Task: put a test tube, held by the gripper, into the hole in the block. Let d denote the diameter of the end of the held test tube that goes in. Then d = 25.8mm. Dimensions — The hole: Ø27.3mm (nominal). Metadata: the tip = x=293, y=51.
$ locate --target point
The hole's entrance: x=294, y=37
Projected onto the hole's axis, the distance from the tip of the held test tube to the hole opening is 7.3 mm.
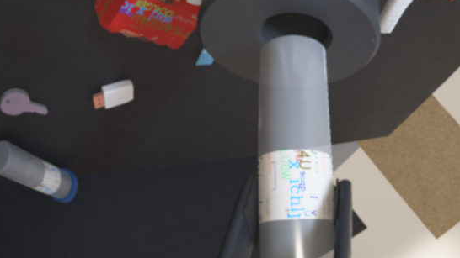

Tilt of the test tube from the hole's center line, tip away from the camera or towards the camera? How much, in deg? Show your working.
Tip at x=293, y=51
50 mm back along its center line: x=295, y=175
If it were straight, that would be at x=285, y=173
The difference has a component of 1.8 px away from the camera
At about 0.82 px/mm, that's 1.8 / 0.82 = 2.2 mm
Its back end leans asin(2.2 / 50) = 3° that way, so its tip points towards the camera
Answer: 3 deg towards
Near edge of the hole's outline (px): x=296, y=16
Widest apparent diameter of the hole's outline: 66 px
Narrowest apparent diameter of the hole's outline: 39 px
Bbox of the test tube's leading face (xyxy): [264, 35, 322, 65]
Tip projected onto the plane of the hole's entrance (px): x=294, y=36
